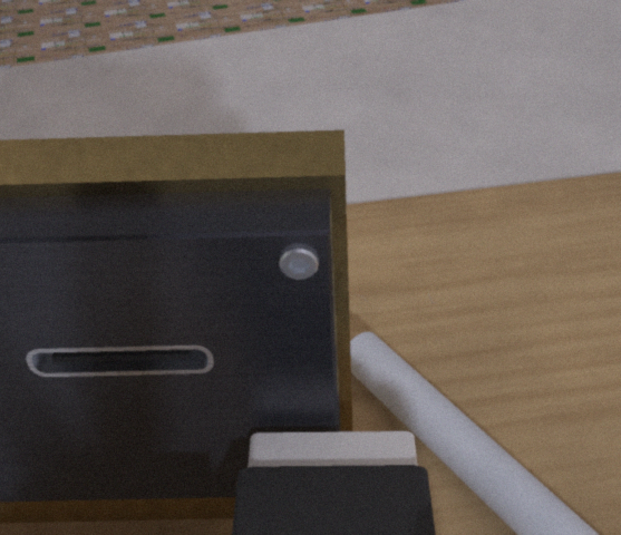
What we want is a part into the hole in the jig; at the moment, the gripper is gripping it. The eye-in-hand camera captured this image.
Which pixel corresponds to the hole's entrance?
(120, 361)

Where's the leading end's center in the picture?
(332, 439)

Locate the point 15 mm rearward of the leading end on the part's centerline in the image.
(333, 501)

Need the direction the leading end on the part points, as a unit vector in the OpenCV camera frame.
[-0.01, -0.61, 0.79]

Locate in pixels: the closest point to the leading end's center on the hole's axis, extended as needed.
(117, 371)

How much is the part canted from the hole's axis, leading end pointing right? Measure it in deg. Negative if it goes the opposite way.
-0.7

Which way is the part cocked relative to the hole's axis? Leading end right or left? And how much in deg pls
0.7° left

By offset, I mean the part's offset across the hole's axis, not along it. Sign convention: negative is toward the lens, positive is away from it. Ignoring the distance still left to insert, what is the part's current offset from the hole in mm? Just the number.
12.3

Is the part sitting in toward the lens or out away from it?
out

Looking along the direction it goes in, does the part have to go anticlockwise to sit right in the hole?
Yes

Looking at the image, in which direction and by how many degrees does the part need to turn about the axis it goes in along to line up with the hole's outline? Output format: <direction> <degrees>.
counterclockwise 1.9
